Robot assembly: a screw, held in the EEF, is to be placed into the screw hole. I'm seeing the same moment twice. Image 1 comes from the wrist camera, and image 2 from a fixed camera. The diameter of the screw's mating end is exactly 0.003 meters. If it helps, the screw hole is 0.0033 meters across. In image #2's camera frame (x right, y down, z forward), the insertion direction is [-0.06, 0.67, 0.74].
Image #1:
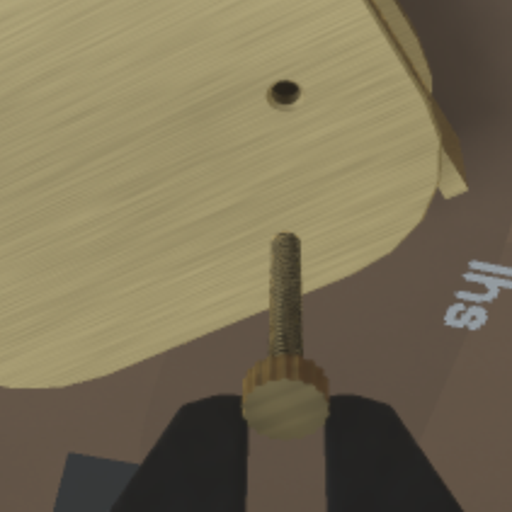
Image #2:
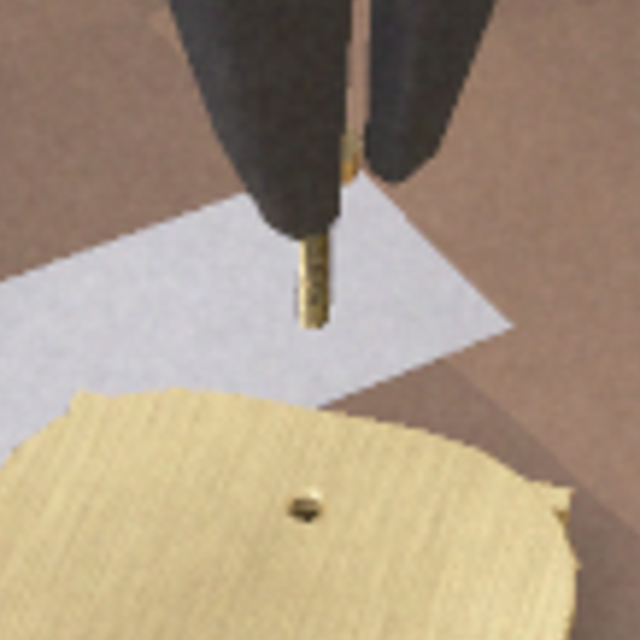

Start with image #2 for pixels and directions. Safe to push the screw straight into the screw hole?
Yes. It's lined up and straight, so push it straight in.
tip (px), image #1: (285, 242)
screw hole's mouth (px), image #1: (285, 95)
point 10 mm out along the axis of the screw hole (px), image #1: (285, 152)
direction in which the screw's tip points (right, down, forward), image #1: [0.00, -0.47, 0.88]
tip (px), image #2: (313, 318)
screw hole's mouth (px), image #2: (306, 505)
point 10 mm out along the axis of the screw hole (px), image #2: (309, 429)
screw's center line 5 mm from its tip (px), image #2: (314, 275)
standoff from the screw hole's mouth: 23.6 mm
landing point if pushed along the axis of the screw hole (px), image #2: (307, 505)
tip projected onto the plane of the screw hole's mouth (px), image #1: (285, 95)

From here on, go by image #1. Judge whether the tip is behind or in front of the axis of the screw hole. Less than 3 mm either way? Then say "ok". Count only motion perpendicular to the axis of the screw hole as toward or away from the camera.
ok
